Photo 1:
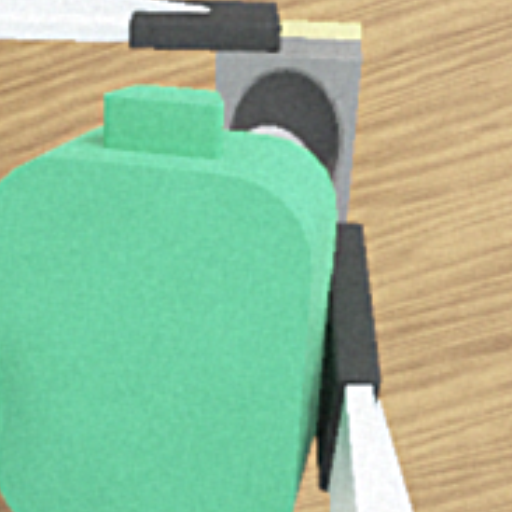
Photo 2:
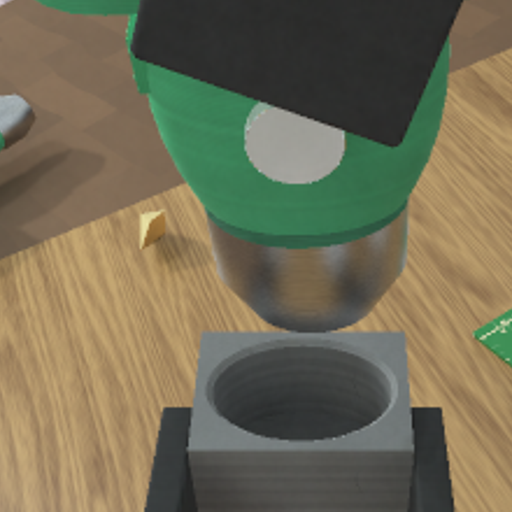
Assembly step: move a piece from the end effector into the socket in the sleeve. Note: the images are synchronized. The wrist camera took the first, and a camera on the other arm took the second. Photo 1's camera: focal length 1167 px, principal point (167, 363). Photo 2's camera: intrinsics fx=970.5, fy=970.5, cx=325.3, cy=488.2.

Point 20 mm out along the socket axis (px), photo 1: (277, 178)
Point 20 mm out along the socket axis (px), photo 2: (299, 297)
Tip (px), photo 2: (314, 298)
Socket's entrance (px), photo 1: (282, 148)
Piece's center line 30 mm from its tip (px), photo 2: (302, 144)
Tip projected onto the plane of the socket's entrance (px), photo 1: (281, 158)
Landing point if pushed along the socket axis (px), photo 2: (315, 387)

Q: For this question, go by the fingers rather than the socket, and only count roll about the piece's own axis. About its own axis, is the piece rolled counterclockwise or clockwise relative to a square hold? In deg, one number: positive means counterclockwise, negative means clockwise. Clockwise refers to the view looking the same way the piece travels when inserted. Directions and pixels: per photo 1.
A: -1
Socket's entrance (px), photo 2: (302, 387)
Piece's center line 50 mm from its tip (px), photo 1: (212, 277)

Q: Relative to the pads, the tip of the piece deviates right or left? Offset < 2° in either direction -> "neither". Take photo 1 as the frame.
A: Right

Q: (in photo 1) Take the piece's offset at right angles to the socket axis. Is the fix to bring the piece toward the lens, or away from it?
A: Toward the lens, 2.3 mm.

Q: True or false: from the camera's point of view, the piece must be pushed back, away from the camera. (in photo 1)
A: False

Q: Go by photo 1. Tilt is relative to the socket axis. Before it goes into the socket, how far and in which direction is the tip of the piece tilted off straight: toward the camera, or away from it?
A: 2° away from the camera

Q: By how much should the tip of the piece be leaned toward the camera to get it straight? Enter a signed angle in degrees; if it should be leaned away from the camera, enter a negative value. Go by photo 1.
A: 2°
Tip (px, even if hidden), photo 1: (276, 190)
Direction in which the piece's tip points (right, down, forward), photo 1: [0.28, -0.40, 0.87]

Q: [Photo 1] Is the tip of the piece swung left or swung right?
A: It's swung right.

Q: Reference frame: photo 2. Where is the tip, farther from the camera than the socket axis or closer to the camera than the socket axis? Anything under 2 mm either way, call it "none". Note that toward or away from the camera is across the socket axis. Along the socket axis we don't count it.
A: none

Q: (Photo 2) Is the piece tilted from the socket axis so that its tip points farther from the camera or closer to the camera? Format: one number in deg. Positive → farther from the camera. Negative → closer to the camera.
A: 8

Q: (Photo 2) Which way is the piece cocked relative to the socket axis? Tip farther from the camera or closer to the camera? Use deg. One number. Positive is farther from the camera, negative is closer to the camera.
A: 8
